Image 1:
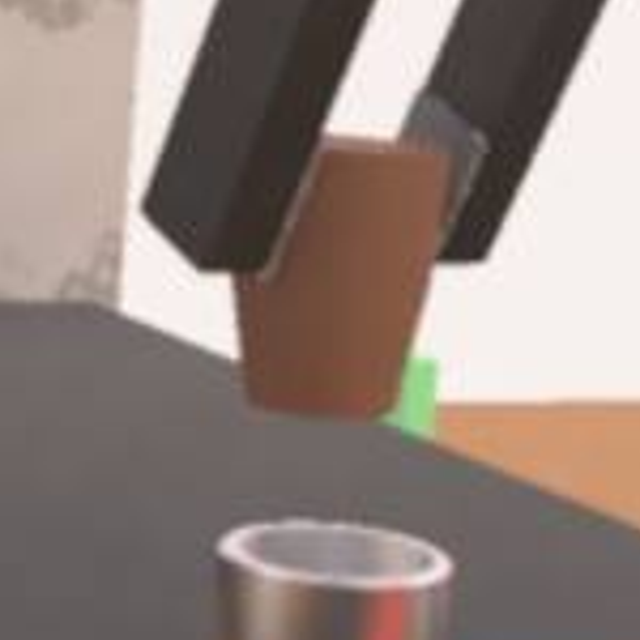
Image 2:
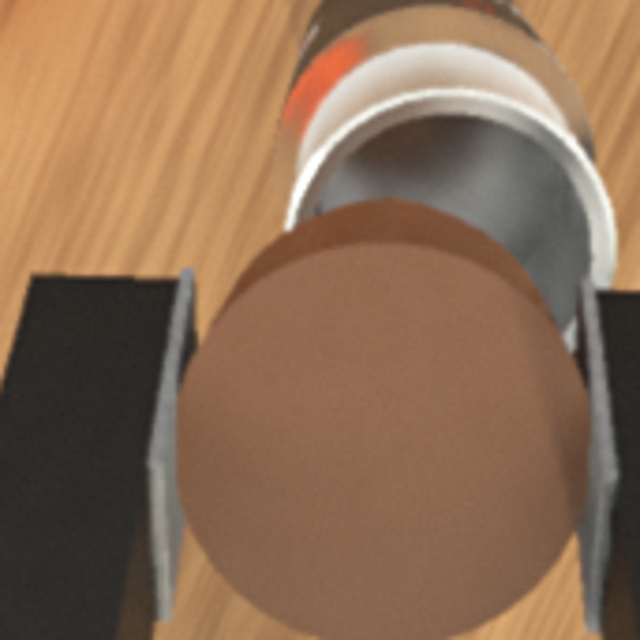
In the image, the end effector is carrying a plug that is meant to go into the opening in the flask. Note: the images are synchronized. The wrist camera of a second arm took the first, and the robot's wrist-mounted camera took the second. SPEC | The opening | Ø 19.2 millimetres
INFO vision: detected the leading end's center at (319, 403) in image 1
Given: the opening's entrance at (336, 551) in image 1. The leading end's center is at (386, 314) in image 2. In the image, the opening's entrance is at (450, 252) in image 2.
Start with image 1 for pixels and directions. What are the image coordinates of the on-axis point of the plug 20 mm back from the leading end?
(337, 190)

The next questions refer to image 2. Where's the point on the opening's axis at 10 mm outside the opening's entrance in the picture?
(457, 289)

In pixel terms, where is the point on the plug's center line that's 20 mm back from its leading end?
(383, 419)

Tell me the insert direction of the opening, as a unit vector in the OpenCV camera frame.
[0.00, -0.11, 0.99]

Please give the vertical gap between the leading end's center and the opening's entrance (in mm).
15.0 mm

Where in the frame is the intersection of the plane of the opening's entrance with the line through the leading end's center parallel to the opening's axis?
(384, 257)

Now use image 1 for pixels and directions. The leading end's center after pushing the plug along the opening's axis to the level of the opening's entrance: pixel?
(305, 557)

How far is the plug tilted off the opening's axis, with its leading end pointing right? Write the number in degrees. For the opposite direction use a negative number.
1

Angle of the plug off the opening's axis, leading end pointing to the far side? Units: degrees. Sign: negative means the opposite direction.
1

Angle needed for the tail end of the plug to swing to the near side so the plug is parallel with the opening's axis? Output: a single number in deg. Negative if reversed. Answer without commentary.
-1

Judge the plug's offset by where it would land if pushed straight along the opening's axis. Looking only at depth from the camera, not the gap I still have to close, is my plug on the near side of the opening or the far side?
It's on the near side.

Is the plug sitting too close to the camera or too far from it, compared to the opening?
Too close

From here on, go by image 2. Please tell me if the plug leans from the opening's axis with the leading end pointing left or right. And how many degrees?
right, 1°

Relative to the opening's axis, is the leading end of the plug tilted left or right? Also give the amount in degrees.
right, 1°
